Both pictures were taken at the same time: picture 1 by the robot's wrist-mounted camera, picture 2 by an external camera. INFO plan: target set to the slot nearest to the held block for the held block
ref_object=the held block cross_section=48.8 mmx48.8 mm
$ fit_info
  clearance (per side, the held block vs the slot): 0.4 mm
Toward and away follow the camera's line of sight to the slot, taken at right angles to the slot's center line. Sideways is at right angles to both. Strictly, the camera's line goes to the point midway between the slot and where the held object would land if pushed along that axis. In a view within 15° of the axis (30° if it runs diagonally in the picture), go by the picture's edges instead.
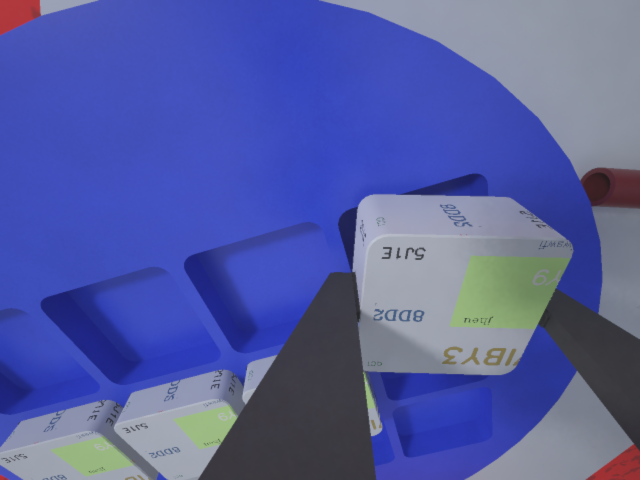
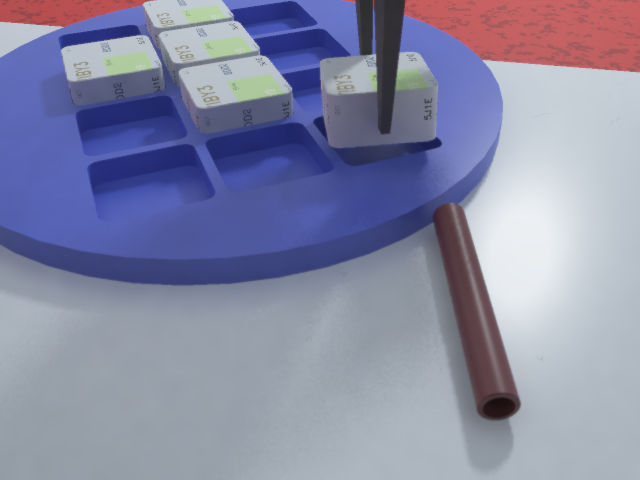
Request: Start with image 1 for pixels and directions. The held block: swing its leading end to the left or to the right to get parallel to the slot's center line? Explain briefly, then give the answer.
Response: Leading end at [424, 262]
20 mm back along its center line: [444, 301]
If it were straight, that would be at [450, 300]
The difference has a component of 6.6 px to the left
At about 3.63 px/mm, that's 6.6 / 3.63 = 1.8 mm
Its back end leans asin(1.8 / 20) = 5° that way, so its leading end points to the right
So: left
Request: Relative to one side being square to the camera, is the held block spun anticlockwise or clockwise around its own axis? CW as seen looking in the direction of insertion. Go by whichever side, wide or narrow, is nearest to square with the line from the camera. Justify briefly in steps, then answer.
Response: Across its leading end, its midline runs from [353, 260] to [497, 264]
Square to the camera, that would run from [360, 289] to [498, 231]
So it's rolled about 30° clockwise
So: clockwise
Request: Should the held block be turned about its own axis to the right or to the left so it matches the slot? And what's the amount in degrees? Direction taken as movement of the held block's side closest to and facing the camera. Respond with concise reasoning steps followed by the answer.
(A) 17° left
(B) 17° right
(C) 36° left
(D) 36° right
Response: Across its leading end, its midline runs from [353, 260] to [497, 264]
Matched to the slot, that would run from [354, 277] to [500, 246]
So it's rolled about 17° to the right
So: A
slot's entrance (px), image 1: [419, 255]
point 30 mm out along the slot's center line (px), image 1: [458, 312]
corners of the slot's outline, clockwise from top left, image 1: [334, 213], [487, 168], [489, 290], [365, 322]
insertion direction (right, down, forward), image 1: [-0.07, -0.47, 0.88]
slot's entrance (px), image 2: [375, 131]
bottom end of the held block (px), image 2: [376, 123]
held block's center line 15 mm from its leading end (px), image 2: [376, 93]
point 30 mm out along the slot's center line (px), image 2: [378, 73]
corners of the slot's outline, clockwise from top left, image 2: [309, 118], [399, 100], [446, 146], [348, 168]
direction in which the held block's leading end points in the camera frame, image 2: [0.05, 0.83, 0.55]
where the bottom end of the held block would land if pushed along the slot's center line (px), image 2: [376, 132]
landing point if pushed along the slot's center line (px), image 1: [419, 255]
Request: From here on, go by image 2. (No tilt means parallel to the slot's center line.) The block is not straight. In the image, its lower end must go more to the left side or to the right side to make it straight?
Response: left
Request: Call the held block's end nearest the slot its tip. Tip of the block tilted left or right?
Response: Right
